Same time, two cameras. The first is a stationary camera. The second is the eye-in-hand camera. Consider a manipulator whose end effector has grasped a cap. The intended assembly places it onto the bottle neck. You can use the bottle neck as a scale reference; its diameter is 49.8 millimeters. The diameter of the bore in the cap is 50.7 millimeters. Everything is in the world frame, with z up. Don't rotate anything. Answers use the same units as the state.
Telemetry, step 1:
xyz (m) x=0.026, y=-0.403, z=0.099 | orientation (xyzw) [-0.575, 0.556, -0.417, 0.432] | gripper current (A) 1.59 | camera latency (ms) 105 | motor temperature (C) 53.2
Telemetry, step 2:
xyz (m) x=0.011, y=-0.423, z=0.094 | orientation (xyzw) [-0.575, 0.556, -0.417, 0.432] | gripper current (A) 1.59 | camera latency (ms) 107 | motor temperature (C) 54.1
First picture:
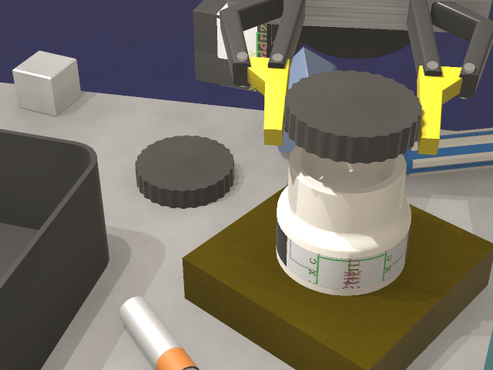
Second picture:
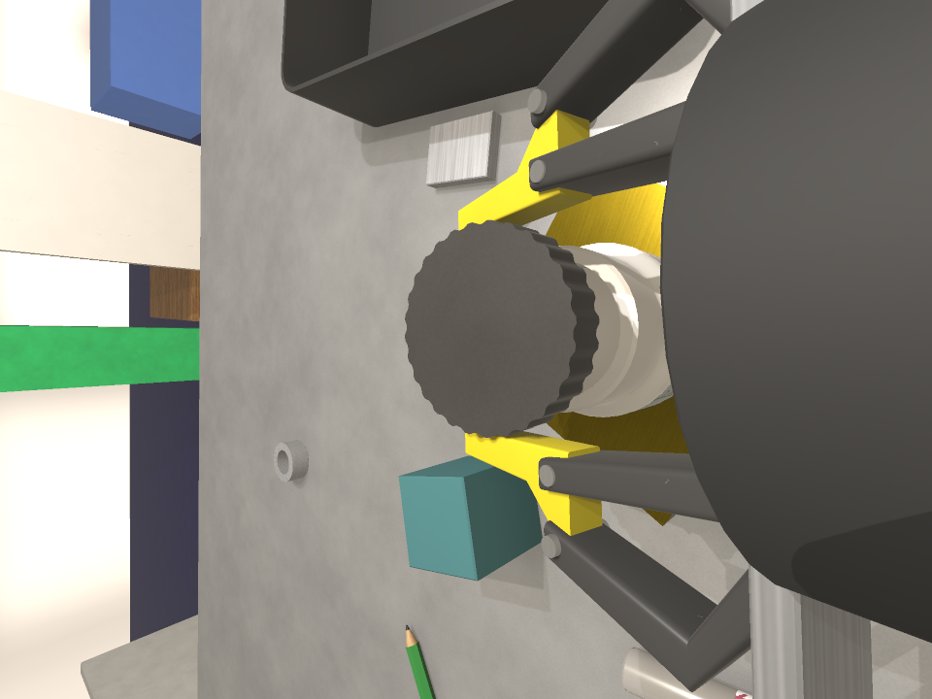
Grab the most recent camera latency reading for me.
107 ms
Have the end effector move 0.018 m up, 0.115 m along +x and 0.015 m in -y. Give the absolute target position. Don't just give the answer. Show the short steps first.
Now at x=0.011, y=-0.423, z=0.094
Move by x=0.115, y=-0.015, z=0.018
x: 0.011 + 0.115 = 0.126
y: -0.423 - 0.015 = -0.438
z: 0.094 + 0.018 = 0.112
Answer: x=0.126, y=-0.438, z=0.112
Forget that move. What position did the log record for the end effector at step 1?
x=0.026, y=-0.403, z=0.099
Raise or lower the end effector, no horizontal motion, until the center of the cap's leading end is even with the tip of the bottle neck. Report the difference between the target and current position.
x=0.000, y=0.000, z=-0.019
